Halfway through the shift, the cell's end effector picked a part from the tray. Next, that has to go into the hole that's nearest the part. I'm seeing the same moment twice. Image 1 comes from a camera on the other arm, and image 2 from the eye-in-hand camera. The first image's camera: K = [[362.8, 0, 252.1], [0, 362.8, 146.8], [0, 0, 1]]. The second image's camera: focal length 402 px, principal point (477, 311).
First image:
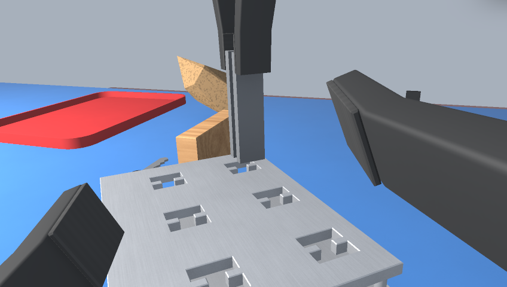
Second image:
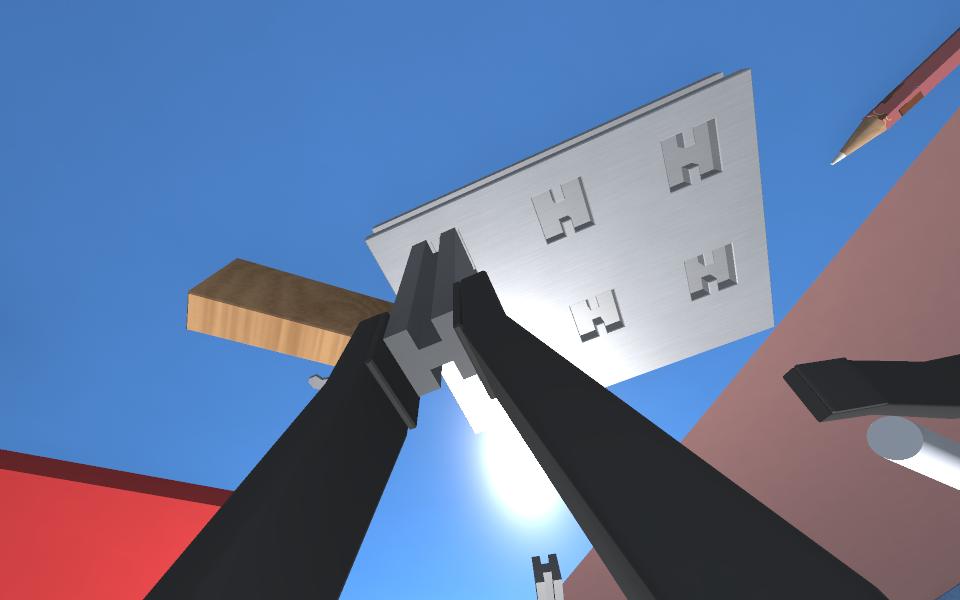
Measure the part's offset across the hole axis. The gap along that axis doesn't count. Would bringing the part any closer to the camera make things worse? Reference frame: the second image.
Yes
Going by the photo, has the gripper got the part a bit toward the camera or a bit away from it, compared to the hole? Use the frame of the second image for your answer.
A bit toward the camera, 4 mm.
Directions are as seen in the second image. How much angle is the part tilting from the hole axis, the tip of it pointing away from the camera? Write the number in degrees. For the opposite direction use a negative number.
0.0
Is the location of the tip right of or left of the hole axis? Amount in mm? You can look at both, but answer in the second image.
1 mm left
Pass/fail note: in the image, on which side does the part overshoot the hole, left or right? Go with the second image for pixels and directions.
Left
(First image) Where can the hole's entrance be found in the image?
(242, 166)
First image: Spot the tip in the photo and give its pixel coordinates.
(247, 157)
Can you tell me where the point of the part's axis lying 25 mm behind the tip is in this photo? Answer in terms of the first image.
(246, 121)
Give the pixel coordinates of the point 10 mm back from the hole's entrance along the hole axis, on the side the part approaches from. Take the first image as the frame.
(241, 152)
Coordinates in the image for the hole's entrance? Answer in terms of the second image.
(445, 261)
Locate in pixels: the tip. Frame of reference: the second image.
(443, 257)
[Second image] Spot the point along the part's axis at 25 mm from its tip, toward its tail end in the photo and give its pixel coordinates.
(441, 281)
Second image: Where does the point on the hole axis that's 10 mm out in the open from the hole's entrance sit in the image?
(445, 270)
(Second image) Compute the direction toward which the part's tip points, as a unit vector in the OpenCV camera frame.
[-0.05, -0.44, 0.89]
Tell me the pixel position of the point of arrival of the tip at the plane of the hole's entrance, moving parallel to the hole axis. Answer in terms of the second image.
(443, 252)
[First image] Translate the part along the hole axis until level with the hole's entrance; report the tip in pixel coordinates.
(247, 165)
